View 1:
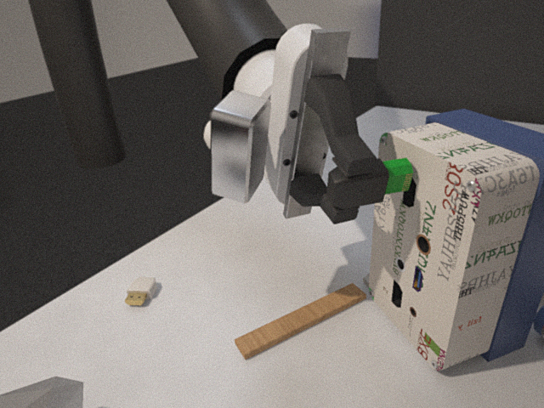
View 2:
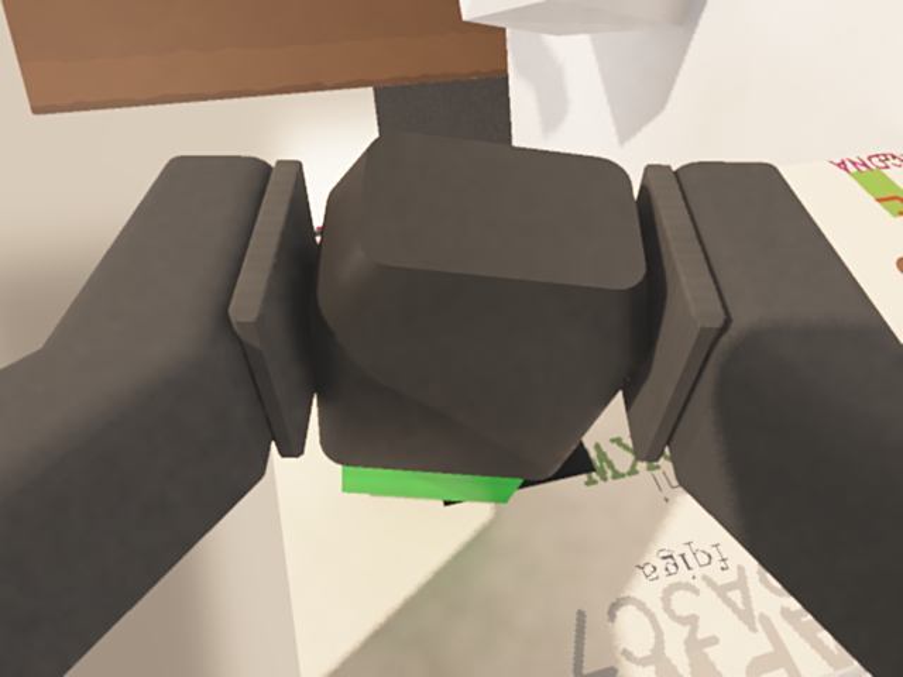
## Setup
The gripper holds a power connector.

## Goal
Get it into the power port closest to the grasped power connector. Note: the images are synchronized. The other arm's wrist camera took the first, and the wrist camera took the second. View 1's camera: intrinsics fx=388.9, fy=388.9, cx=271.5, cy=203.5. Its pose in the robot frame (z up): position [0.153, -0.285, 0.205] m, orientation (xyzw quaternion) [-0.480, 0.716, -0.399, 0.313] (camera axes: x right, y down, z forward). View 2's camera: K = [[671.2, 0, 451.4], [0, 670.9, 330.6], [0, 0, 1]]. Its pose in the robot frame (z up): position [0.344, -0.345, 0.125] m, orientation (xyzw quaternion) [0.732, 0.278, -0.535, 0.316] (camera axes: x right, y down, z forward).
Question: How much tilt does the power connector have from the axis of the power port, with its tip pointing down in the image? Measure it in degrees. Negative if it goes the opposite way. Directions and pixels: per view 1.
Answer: 4
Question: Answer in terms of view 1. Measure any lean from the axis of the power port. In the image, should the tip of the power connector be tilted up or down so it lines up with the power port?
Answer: up
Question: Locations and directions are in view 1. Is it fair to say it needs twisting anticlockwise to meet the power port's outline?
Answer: Yes
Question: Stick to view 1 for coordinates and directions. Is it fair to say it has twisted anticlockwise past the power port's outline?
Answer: No
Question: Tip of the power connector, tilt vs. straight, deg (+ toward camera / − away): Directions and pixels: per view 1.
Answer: 9°
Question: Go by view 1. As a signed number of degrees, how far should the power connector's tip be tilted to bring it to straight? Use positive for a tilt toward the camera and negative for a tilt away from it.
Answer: -9°
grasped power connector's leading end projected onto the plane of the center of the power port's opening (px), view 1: [411, 175]
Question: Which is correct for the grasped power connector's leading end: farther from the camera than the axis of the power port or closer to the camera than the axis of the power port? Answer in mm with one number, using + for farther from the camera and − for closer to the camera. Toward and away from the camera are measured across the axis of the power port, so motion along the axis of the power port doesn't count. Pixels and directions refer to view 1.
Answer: -5.5
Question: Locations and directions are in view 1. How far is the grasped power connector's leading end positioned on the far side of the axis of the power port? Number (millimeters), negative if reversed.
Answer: -5.5
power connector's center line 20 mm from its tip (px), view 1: [371, 182]
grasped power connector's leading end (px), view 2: [426, 459]
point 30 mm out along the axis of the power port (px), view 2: [554, 276]
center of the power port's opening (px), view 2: [508, 452]
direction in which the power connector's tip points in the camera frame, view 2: [-0.14, 0.52, 0.84]
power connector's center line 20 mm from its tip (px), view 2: [451, 379]
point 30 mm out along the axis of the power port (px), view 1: [361, 204]
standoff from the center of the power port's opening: 2.7 mm
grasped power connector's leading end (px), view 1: [407, 176]
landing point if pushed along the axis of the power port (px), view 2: [425, 470]
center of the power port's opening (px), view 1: [409, 192]
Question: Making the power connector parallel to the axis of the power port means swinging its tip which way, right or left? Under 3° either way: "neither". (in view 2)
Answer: right
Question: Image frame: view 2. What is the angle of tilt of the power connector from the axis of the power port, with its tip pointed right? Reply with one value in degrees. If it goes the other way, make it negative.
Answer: -6
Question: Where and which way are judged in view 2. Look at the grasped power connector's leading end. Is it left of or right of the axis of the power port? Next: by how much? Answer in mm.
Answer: 9.3 mm left
